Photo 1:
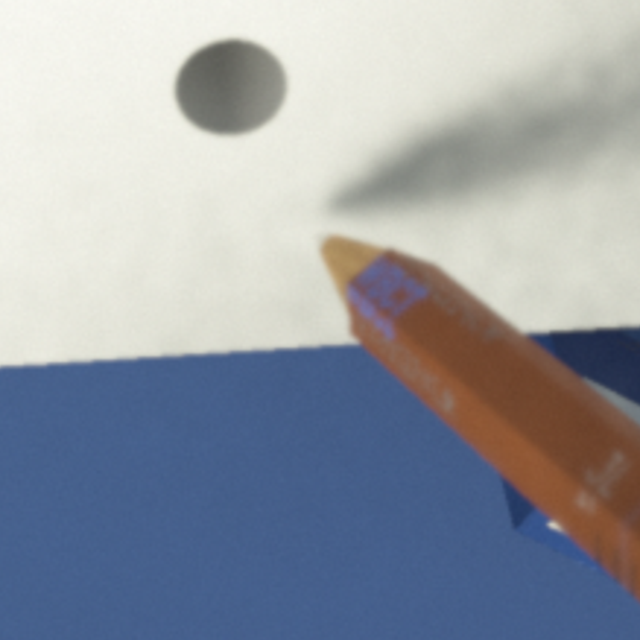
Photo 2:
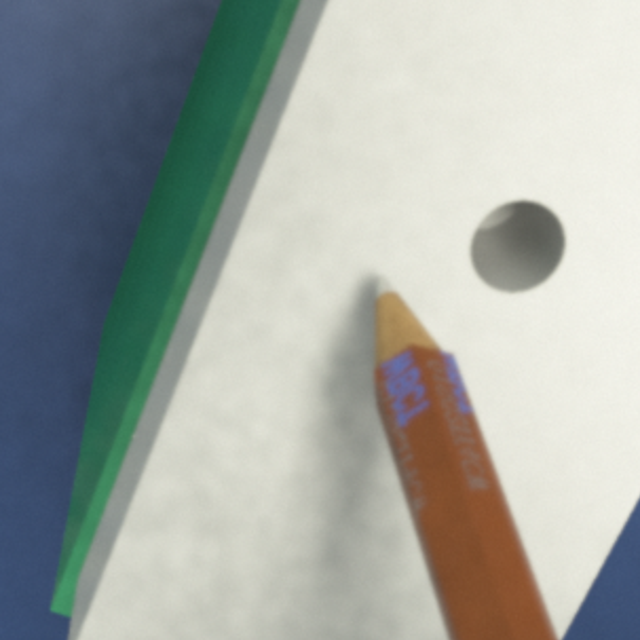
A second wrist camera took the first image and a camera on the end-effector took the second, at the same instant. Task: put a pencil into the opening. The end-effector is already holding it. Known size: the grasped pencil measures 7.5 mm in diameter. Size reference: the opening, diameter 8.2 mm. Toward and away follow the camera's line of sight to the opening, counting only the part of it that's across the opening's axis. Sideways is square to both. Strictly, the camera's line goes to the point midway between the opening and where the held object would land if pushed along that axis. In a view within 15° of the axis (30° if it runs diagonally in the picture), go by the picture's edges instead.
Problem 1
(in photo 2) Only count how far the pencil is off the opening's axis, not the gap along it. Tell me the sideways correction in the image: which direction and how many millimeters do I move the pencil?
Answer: Right, 12 mm
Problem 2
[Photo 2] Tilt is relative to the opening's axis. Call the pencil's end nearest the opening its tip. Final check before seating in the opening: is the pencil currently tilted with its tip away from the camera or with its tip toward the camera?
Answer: It is tilted with its tip 21° toward the camera.
